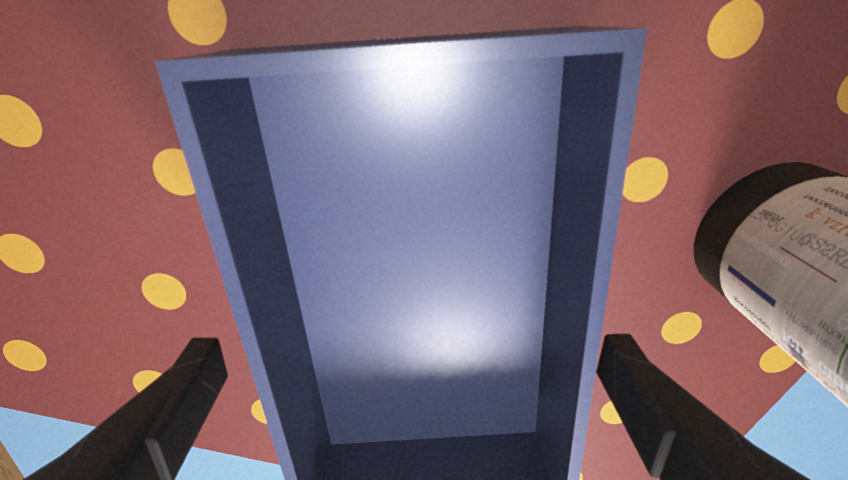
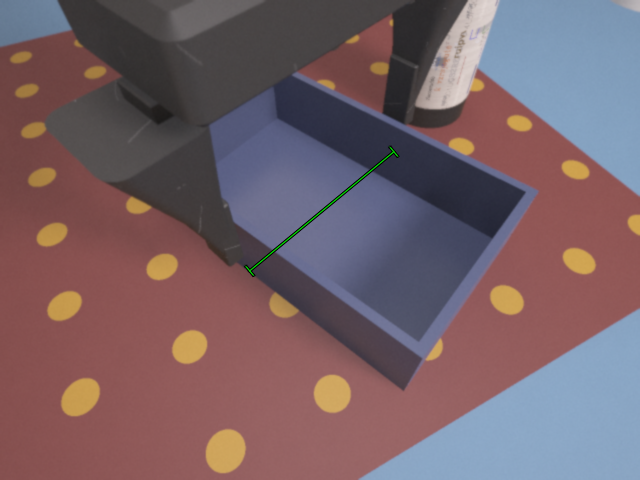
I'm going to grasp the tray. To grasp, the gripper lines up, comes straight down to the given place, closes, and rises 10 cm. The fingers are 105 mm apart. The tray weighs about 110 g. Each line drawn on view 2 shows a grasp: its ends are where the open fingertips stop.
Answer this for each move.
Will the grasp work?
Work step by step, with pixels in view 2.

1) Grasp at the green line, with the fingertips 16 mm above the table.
Open fingertips: (249, 270) and (393, 151)
Way in: clear.
The fingers overlap it by 24 mm from their tips.
Width at the pads: 96 mm
Once gripped, the pads press on it about 5° from head-on.
Weight: about 110 g
Center of mass: (326, 206), 5 mm horizontally from the middle of where it's gripped
The pads can hold that.
Answer: Yes.
